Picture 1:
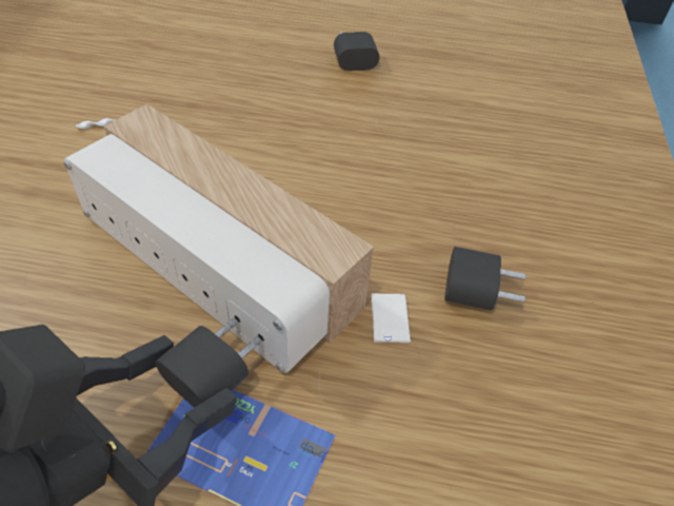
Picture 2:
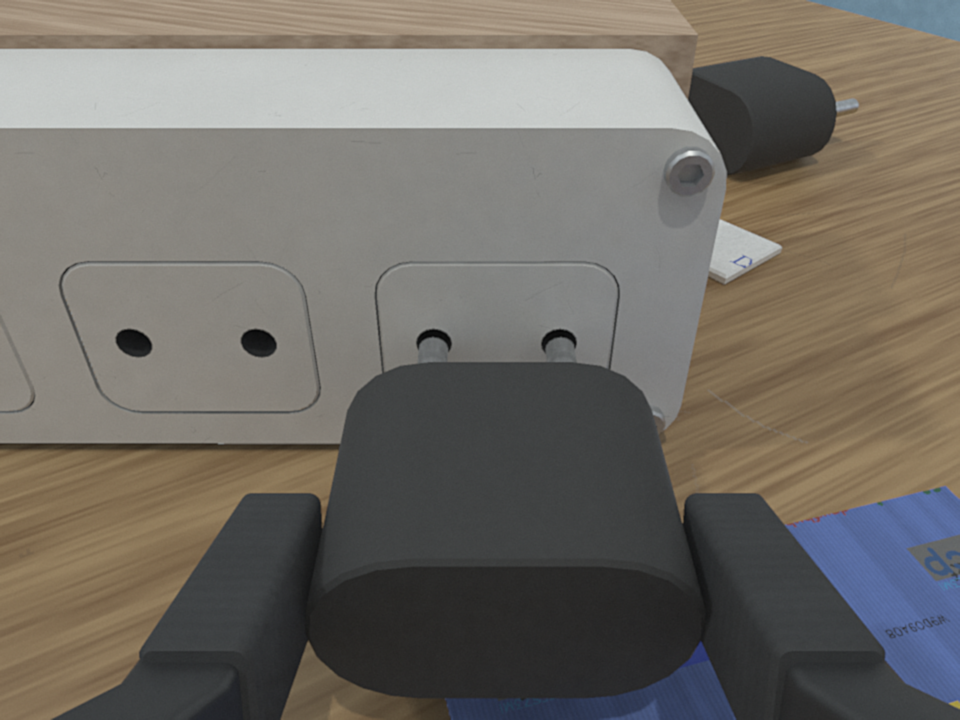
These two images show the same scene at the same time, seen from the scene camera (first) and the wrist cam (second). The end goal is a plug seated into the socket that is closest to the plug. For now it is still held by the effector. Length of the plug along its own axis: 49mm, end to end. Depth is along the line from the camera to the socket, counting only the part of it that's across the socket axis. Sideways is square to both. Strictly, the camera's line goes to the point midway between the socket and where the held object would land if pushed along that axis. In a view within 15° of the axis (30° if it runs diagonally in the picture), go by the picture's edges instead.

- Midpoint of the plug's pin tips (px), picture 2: [496, 347]
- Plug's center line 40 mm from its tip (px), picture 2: [502, 564]
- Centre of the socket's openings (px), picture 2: [496, 343]
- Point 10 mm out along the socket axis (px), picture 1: [236, 339]
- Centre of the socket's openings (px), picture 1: [249, 328]
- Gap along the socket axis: 1.3 mm

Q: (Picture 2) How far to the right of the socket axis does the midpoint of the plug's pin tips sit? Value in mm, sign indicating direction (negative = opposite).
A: 0.0
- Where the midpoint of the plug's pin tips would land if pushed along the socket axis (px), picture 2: [496, 342]
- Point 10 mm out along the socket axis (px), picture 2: [497, 385]
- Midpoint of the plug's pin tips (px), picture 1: [247, 329]
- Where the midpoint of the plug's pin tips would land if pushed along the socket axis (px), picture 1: [249, 327]
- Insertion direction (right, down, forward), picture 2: [0.00, -0.61, 0.79]
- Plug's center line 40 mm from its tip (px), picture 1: [193, 376]

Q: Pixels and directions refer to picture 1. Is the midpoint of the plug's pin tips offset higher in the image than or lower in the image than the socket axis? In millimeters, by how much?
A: Higher, 0.1 mm
